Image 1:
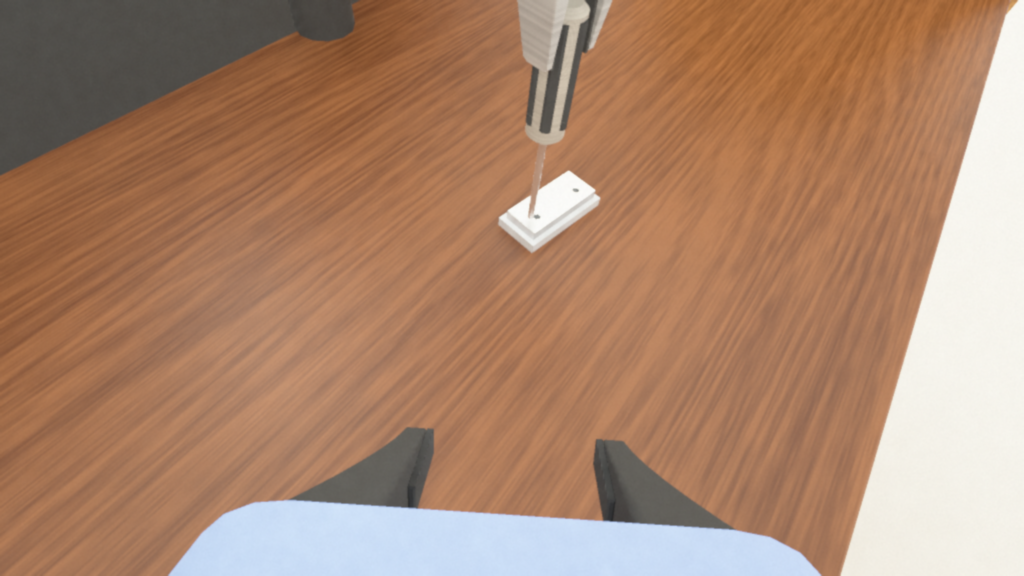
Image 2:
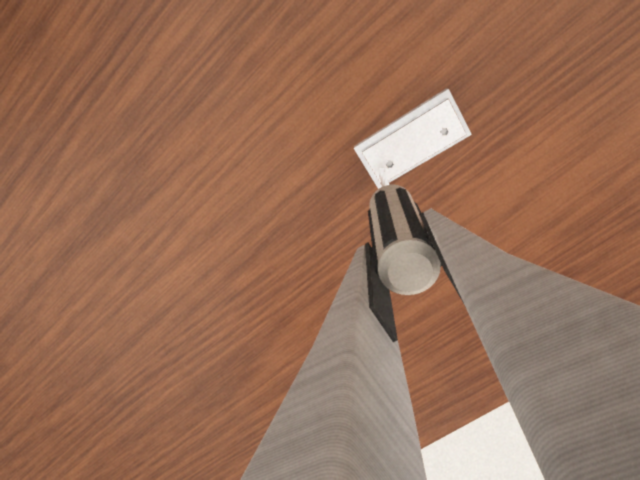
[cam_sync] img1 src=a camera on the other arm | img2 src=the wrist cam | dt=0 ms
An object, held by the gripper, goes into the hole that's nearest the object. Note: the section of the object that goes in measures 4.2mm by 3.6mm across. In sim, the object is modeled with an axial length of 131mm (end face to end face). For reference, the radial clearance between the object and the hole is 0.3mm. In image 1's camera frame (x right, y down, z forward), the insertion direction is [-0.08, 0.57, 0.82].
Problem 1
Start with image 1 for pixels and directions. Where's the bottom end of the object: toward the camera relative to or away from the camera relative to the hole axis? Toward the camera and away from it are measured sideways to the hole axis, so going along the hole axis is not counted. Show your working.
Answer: Image 1: tip at [530, 217], hole at [536, 216]
Image 2: tip at [381, 170], hole at [389, 164]
Let g be the gap along the axis, d the offset away from image 1's camera, and s the offset to the right in image 1
s ≈ -3.9 mm
In image 1 it looks -1.2 mm out along the axis: 0.69 g + 0.73 d + 0.01 s = -1.2
In image 2 it looks 1.6 mm out along the axis: 0.24 g - 0.71 d + 0.66 s = 1.6
Solving: g = 3.3 mm, d = -4.7 mm
Answer: Toward
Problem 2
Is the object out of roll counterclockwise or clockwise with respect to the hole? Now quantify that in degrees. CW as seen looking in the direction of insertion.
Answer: Unclear from this view: somewhere between 23° clockwise and 12° counterclockwise. A closer look or another angle would help.
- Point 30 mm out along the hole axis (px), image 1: [543, 180]
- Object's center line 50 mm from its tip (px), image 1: [541, 153]
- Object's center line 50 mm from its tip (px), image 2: [388, 195]
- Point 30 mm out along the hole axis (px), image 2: [394, 176]
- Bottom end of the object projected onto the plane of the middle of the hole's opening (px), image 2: [380, 169]
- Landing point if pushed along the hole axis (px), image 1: [529, 220]
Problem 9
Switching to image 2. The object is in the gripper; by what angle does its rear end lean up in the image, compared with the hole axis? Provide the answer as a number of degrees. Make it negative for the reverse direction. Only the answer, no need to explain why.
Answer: 0
